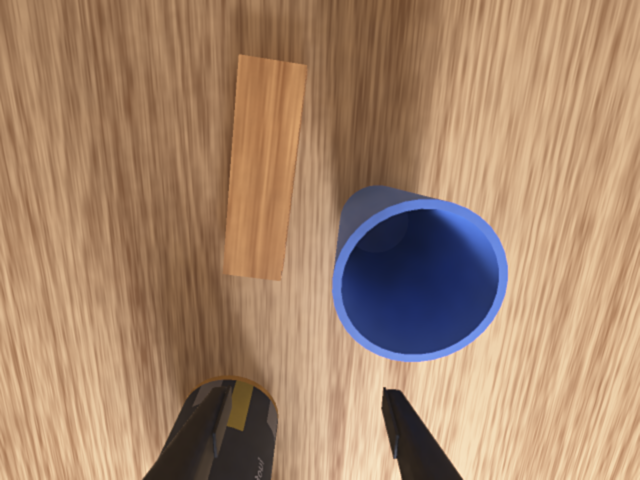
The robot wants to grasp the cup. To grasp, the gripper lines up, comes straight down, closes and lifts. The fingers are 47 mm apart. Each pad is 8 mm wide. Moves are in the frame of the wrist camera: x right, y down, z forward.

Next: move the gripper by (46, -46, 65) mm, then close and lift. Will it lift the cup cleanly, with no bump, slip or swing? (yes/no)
no
